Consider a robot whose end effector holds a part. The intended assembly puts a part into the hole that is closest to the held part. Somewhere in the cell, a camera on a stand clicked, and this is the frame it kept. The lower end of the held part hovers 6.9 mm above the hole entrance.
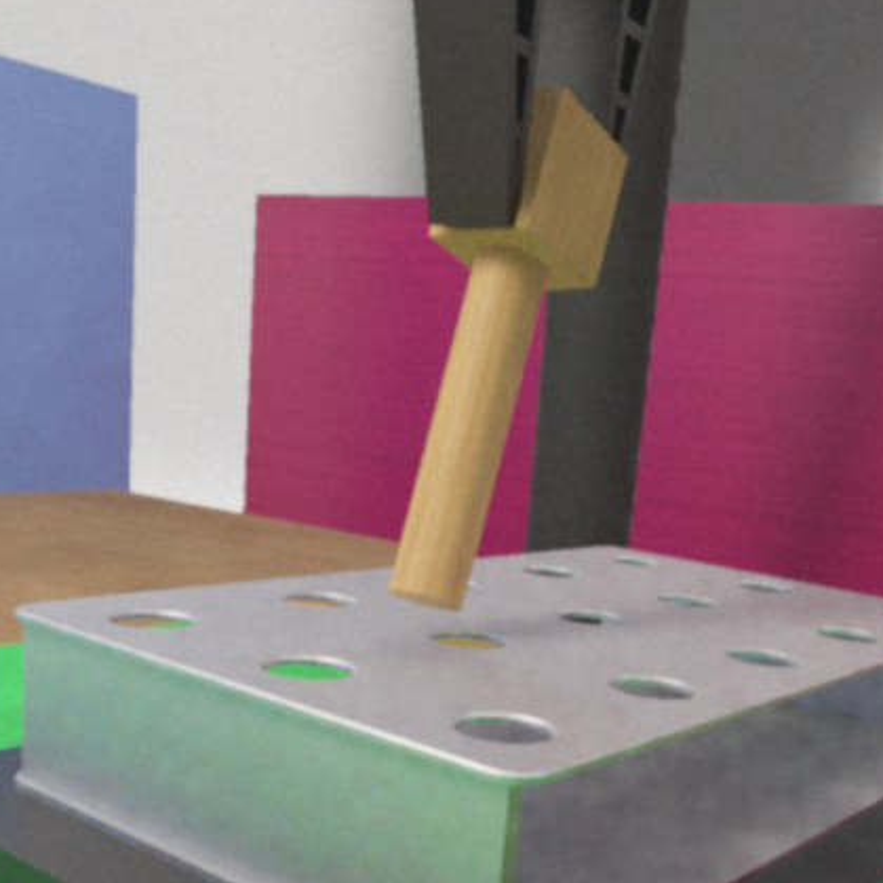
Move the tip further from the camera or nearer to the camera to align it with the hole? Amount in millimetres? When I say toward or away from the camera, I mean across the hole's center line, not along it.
1.6 mm further
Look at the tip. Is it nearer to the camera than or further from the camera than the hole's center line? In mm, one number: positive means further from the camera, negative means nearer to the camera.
-1.6
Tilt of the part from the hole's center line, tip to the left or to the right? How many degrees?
10° left
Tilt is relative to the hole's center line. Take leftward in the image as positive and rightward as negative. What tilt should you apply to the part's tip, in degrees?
-10°
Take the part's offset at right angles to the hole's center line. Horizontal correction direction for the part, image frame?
right
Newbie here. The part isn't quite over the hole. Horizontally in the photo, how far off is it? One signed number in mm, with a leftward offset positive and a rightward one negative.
+8.7 mm
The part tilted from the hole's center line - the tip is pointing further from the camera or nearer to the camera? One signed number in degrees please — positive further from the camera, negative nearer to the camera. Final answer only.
-19
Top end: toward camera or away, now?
away
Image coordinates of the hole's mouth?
(468, 638)
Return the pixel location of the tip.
(425, 600)
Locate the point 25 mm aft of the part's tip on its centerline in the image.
(458, 471)
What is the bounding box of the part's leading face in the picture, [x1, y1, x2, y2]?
[388, 589, 461, 611]
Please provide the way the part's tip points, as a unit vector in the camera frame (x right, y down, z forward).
[-0.24, 0.96, -0.11]
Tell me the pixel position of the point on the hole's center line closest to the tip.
(471, 602)
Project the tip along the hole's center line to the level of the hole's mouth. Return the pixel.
(422, 637)
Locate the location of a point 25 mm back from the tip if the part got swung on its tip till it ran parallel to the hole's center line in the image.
(435, 464)
